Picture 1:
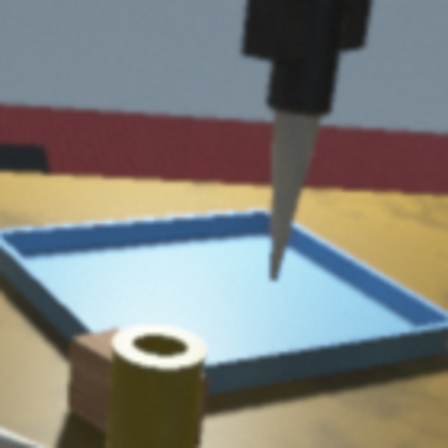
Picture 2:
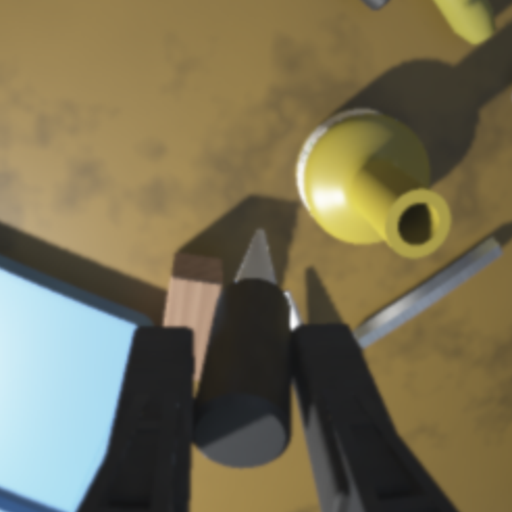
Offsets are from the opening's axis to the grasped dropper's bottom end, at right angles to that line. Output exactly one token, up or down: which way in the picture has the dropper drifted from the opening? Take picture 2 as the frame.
down
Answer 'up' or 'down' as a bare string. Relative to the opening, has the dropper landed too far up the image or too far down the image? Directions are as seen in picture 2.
down
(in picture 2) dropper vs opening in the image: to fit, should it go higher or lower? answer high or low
high
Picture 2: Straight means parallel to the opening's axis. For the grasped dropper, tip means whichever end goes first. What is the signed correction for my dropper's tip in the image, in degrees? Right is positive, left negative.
-7.0°
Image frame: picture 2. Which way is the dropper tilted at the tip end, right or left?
Right
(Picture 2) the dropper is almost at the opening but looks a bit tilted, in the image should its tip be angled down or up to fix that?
its tip should be angled down.
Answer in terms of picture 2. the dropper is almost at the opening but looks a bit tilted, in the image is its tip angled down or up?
its tip is angled up.
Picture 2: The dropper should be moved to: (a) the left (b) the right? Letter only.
b
